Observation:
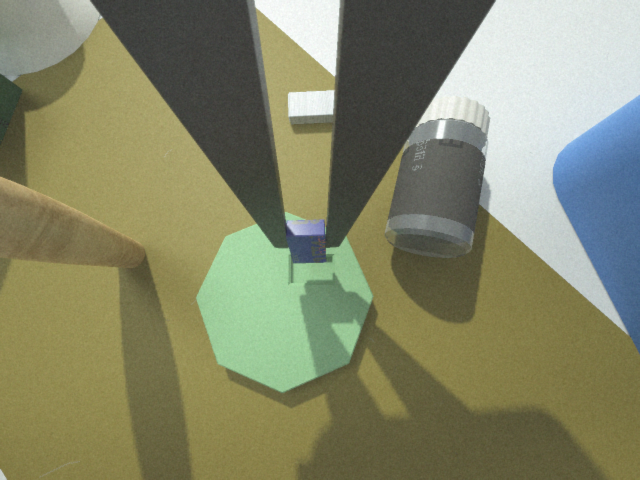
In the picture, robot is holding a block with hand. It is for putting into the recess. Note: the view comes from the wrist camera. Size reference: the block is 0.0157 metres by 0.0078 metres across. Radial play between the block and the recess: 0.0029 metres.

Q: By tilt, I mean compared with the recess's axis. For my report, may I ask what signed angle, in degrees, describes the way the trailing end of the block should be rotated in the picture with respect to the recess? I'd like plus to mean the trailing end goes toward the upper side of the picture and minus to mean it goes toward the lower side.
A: -16°
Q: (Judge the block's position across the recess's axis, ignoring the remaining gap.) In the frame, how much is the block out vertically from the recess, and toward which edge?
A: 5 mm, toward the top edge
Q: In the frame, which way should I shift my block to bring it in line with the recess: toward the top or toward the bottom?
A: bottom
